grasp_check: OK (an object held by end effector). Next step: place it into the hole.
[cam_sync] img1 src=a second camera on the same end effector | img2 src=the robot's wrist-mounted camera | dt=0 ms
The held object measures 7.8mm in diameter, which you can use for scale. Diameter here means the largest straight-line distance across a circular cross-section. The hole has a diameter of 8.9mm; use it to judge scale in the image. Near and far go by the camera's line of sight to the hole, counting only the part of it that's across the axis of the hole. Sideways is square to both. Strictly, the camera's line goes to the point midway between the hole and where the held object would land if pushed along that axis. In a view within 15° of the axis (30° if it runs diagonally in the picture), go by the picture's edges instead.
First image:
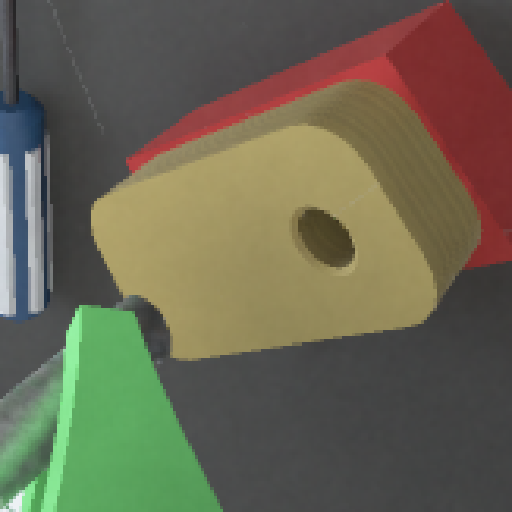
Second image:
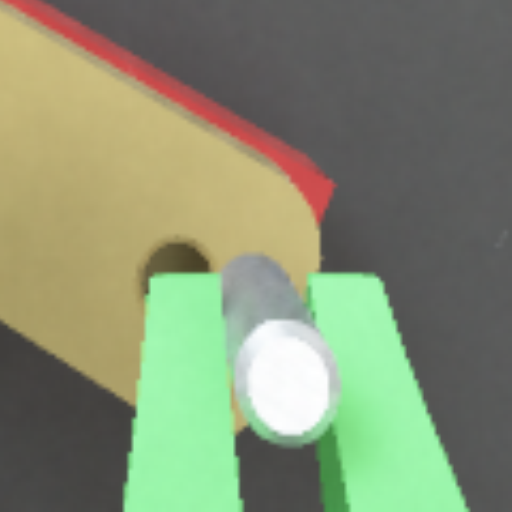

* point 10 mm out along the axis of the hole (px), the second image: [182, 306]

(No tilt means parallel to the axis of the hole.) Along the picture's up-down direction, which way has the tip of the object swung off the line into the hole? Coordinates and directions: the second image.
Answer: Downward
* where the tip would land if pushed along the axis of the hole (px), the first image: [298, 182]
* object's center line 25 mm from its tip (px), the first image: [5, 448]

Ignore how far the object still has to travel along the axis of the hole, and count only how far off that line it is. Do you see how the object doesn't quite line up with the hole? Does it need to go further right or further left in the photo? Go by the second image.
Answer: It needs to go further left.

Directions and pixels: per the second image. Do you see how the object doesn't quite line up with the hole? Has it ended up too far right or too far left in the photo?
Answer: It's ended up too far right.
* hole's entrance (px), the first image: [323, 241]
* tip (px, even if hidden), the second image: [253, 298]
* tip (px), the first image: [151, 322]

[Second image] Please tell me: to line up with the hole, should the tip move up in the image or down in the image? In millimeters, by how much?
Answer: down, 6.9 mm

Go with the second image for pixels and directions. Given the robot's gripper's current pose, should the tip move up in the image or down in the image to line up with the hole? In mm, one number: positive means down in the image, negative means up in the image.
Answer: 6.9
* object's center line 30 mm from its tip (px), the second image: [288, 384]
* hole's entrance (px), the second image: [178, 285]
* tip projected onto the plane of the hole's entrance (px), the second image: [223, 221]

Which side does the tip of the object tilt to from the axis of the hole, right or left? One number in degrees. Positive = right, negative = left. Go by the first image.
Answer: 2

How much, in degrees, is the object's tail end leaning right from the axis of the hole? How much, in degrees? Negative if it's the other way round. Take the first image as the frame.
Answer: -2
